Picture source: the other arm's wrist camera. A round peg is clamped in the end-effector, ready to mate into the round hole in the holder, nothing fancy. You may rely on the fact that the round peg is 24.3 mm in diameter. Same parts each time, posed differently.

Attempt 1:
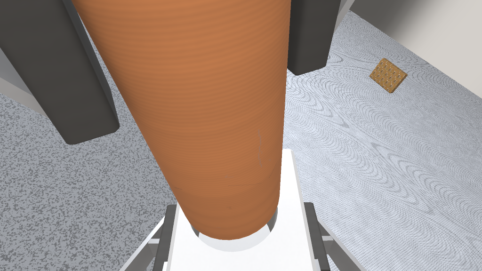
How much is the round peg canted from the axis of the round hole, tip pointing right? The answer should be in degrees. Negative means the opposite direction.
4
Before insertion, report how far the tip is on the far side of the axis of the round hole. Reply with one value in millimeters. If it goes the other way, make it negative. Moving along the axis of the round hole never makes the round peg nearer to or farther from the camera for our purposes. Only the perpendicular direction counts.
-4.1
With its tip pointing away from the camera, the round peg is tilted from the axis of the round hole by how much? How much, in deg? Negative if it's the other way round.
2
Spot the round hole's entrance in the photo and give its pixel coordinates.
(233,206)
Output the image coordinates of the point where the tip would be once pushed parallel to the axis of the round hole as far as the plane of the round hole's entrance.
(232,219)

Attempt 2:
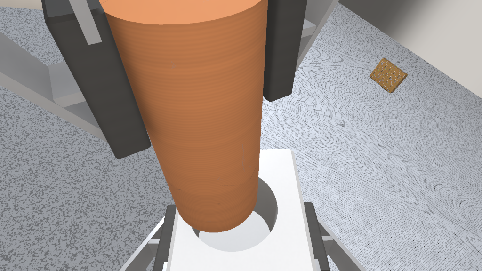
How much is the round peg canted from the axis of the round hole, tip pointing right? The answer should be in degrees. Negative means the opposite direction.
1
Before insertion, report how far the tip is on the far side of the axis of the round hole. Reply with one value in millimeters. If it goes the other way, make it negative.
3.3
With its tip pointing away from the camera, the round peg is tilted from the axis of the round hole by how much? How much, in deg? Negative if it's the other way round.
0
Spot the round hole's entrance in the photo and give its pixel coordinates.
(233,206)
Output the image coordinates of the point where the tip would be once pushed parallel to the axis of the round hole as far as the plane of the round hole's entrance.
(217,198)

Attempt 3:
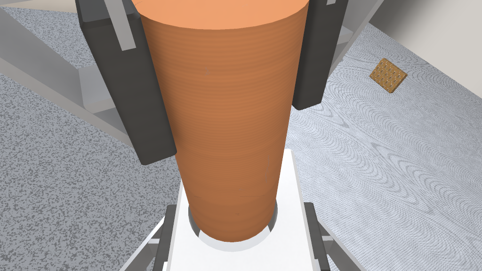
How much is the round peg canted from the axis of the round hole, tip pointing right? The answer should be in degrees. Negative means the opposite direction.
0
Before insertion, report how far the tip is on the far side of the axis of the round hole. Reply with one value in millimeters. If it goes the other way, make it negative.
0.0
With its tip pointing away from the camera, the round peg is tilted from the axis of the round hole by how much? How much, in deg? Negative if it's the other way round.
0
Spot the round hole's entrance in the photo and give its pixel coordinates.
(233,206)
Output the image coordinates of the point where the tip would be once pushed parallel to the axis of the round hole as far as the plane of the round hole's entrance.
(233,206)

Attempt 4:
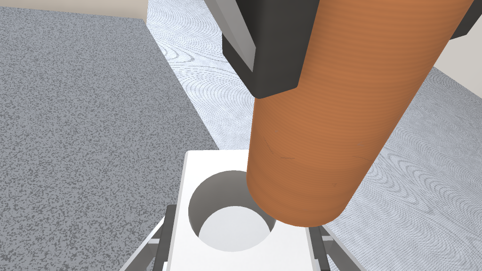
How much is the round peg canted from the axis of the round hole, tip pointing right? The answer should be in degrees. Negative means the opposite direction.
-3
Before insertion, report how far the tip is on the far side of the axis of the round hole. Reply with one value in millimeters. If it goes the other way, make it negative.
-1.5
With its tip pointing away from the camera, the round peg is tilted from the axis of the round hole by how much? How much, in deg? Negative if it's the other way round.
-2
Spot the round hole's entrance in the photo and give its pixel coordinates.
(233,206)
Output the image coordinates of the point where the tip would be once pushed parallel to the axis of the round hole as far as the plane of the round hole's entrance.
(287,217)

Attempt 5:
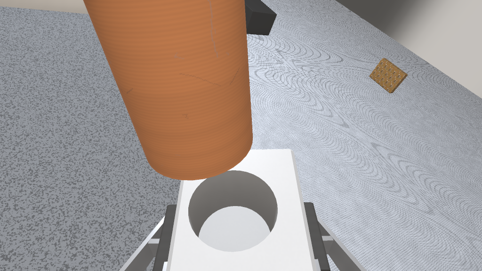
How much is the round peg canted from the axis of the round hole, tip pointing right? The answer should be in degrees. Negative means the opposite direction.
3
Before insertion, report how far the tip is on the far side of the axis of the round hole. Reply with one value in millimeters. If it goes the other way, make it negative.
2.4
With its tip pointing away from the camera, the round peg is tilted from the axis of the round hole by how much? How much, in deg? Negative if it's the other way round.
-8
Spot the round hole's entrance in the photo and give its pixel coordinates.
(233,206)
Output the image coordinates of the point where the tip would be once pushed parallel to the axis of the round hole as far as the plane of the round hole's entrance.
(210,202)

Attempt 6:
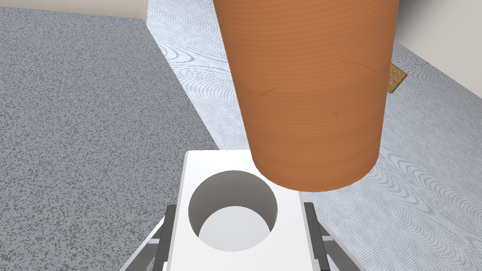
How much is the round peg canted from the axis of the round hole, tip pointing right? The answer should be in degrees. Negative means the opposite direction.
13
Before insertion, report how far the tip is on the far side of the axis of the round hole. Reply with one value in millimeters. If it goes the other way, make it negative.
-2.1
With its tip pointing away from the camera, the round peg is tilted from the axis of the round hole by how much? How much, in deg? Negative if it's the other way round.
-7
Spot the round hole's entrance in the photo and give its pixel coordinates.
(233,206)
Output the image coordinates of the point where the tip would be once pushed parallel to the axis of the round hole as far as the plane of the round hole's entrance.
(290,220)
